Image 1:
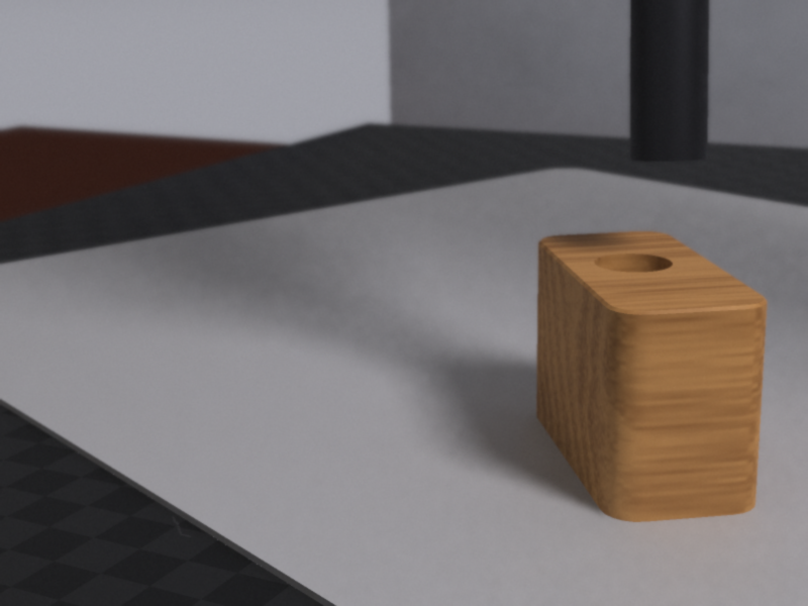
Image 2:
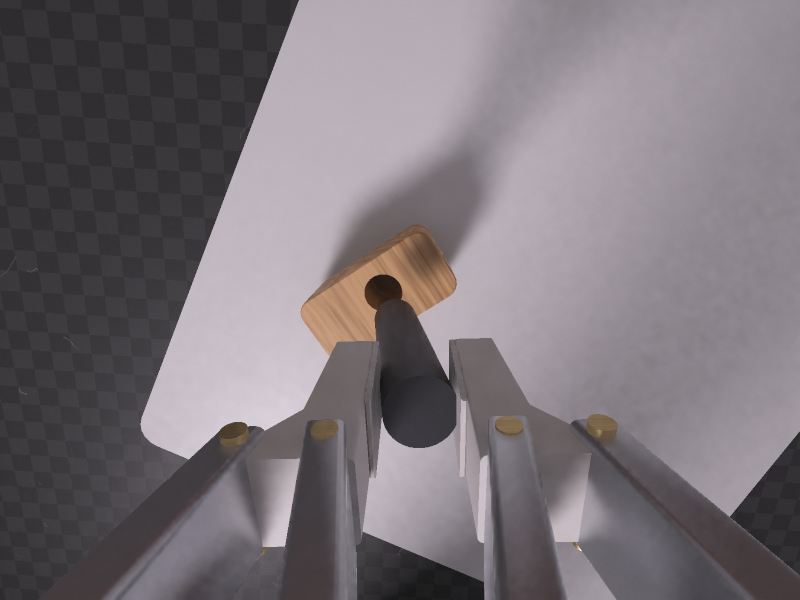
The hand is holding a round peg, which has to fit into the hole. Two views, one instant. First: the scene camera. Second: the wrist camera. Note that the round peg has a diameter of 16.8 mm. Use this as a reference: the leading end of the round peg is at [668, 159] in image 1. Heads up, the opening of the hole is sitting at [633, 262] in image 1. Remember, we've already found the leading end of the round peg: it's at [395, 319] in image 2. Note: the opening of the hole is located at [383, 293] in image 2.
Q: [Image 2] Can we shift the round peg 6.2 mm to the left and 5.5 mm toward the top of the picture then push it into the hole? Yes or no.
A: No. Tilt the round peg's back end 6° to the left and 3° toward the bottom of the picture, pivoting on its leading end. Then make that move, and slide it straight in.
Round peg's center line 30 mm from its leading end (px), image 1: [669, 19]
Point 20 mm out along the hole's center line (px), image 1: [636, 173]
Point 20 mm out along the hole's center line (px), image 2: [380, 304]
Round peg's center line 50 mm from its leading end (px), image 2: [406, 360]
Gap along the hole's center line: 22.5 mm
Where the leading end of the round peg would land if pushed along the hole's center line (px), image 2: [397, 305]
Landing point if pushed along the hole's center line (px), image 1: [664, 258]

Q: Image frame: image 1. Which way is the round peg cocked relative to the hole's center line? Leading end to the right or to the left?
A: Right

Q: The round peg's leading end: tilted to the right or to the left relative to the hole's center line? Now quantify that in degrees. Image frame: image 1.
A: Right, 2°

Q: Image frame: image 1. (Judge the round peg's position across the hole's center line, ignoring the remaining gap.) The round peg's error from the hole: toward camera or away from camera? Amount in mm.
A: Away from camera, 4.6 mm.
